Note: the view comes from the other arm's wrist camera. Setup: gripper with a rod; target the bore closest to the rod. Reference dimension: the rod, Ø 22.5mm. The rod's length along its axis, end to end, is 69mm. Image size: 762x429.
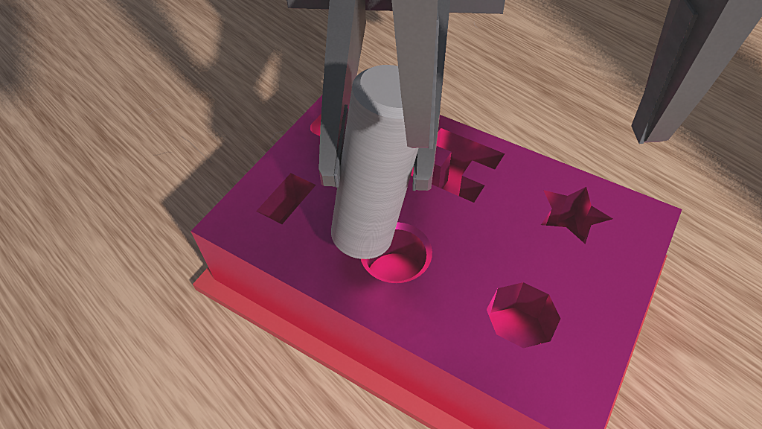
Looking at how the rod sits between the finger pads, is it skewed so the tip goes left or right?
Left
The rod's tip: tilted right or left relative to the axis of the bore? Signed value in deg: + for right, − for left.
-10
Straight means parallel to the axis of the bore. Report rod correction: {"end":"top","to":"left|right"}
{"end":"top","to":"left"}
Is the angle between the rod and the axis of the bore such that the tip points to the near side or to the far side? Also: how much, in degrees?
3 degrees to the near side
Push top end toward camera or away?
toward
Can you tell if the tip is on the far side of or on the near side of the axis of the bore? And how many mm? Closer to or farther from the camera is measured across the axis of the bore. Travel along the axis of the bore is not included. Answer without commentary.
1.3 mm to the far side
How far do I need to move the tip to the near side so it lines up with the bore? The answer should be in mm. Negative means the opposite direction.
1.3
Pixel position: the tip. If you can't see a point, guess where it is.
(361, 236)
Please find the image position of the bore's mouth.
(395, 251)
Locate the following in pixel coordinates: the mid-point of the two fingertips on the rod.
(375, 183)
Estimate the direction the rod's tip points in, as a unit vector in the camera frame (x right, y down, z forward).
[-0.16, 0.63, 0.76]
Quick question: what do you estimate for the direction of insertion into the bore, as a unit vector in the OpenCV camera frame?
[0.02, 0.60, 0.80]
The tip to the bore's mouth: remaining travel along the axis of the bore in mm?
8.7 mm
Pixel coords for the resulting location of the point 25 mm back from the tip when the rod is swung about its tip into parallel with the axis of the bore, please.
(357, 193)
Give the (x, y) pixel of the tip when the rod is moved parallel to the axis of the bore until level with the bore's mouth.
(362, 249)
